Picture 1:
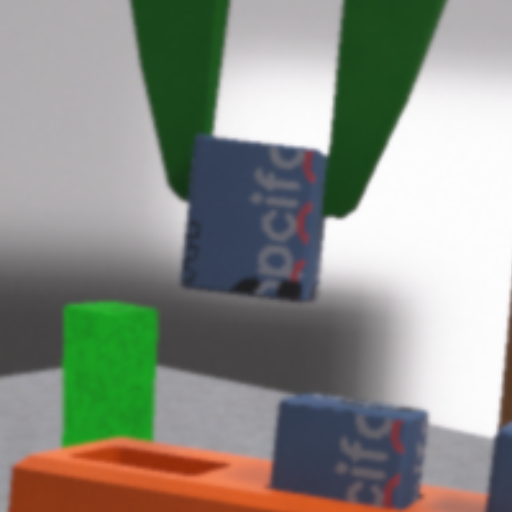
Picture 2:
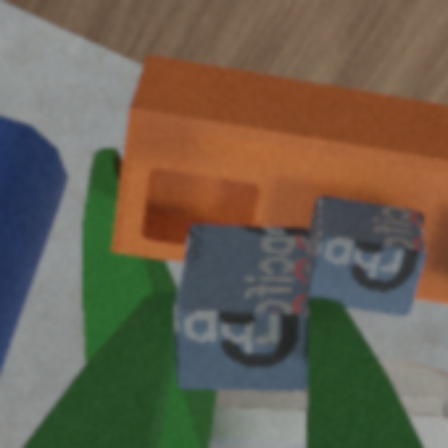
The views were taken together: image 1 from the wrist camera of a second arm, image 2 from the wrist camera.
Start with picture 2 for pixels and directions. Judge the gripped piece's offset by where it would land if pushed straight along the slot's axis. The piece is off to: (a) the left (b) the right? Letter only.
b
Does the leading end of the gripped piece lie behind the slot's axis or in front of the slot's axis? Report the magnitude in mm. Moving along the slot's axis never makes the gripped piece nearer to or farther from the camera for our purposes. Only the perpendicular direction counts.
8 mm in front
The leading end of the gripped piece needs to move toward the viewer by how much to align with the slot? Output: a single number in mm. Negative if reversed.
-8
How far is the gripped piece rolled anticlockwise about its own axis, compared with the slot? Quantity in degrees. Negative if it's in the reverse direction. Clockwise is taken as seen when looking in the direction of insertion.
8.8
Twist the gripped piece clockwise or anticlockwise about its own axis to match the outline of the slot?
clockwise
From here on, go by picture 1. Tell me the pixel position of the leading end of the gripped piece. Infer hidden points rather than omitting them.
(250, 295)
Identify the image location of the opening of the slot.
(151, 460)
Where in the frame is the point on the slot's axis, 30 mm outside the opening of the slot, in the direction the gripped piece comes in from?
(173, 245)
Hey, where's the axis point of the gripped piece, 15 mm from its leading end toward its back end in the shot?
(262, 190)
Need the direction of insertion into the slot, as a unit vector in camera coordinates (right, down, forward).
[-0.12, 0.99, 0.07]
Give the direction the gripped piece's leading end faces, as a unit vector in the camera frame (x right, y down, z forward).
[-0.12, 0.99, 0.10]
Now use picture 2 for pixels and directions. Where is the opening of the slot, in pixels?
(199, 212)
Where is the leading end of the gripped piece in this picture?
(249, 261)
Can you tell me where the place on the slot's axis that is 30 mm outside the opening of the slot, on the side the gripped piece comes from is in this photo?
(180, 320)
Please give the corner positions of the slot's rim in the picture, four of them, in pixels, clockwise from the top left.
(149, 166), (261, 184), (248, 256), (139, 239)
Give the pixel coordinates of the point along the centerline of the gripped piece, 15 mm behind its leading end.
(243, 325)
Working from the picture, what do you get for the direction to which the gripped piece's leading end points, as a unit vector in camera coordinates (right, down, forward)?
[0.02, -0.49, 0.87]
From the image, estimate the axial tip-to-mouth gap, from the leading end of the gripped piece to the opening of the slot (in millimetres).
24
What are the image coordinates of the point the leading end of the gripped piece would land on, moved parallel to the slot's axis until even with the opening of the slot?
(257, 178)
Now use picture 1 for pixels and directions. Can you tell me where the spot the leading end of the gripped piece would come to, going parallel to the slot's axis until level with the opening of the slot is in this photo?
(232, 462)
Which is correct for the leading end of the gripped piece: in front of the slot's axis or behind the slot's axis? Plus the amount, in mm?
4 mm behind
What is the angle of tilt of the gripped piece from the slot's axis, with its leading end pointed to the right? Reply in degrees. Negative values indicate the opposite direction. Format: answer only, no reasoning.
0.0
